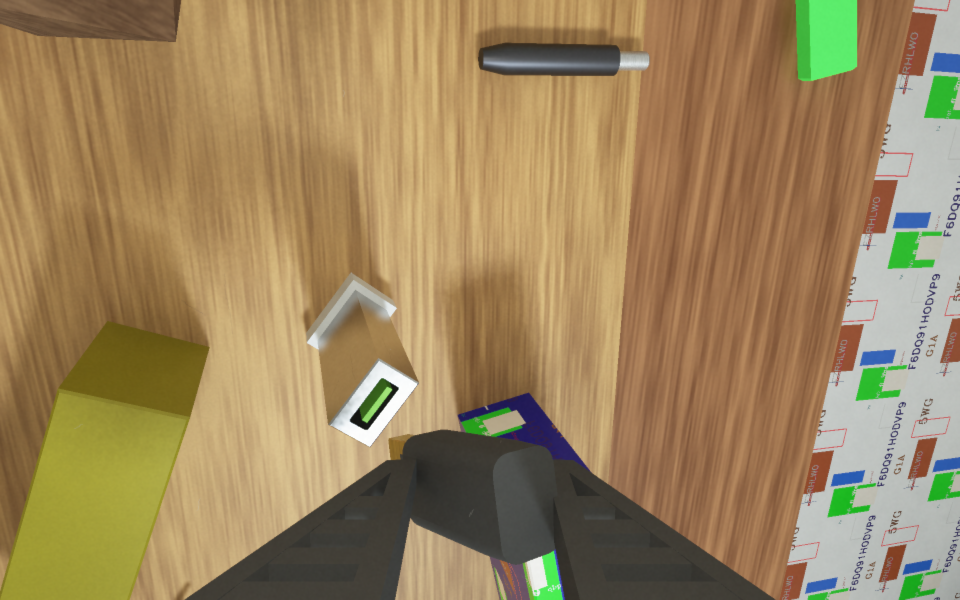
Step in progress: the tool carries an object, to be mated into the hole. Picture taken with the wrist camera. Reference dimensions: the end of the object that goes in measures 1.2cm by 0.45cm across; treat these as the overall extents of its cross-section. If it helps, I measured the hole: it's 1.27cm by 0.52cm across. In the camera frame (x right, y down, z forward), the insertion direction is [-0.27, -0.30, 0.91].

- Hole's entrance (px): [374, 404]
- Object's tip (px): [402, 468]
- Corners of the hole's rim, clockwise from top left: [381, 376], [400, 387], [367, 431], [348, 421]
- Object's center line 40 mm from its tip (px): [527, 503]
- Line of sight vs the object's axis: 26.2°
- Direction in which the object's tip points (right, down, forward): [-0.52, 0.09, 0.85]
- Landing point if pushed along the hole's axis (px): [382, 402]
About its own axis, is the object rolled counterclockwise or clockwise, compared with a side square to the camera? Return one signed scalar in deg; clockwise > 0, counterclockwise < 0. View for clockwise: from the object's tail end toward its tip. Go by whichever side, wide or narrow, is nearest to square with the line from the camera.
-26.3
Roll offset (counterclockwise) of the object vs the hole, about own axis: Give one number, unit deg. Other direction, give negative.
37.0
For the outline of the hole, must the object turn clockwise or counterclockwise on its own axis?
Clockwise
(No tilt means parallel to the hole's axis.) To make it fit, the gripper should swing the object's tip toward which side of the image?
Right
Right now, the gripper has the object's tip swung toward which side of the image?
Left
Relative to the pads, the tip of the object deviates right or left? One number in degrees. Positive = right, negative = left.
-31.6
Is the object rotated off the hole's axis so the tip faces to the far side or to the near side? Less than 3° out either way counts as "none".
Far side
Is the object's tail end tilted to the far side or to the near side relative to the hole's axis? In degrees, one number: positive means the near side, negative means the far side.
18.1
